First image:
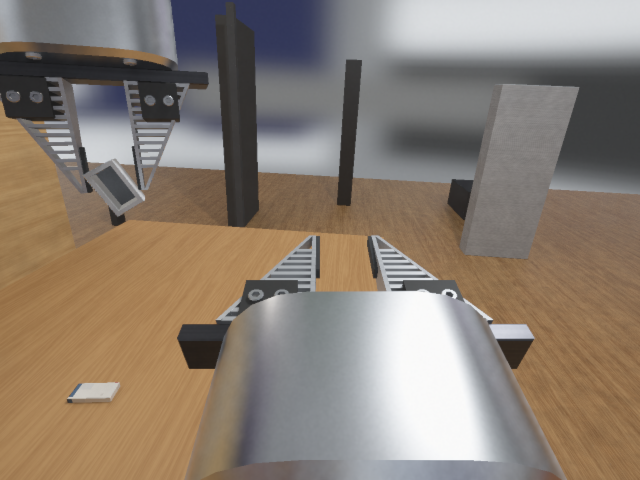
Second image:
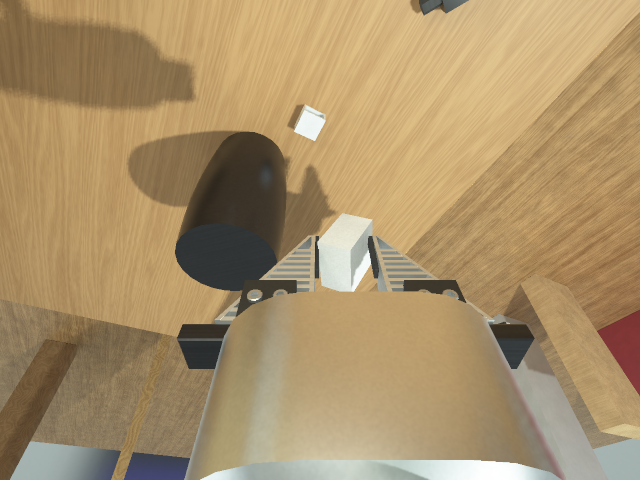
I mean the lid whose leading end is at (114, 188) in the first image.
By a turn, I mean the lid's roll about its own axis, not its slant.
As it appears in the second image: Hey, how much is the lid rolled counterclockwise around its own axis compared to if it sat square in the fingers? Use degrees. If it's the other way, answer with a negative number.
-28
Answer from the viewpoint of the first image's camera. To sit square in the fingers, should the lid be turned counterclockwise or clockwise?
Clockwise
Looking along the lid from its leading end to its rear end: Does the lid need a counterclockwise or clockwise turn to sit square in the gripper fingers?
Clockwise
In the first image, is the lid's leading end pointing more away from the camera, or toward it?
Toward
